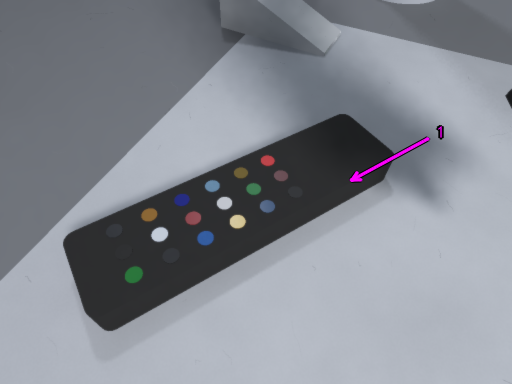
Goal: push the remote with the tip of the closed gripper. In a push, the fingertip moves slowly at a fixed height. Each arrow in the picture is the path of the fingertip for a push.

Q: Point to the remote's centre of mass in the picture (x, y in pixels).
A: (246, 203)
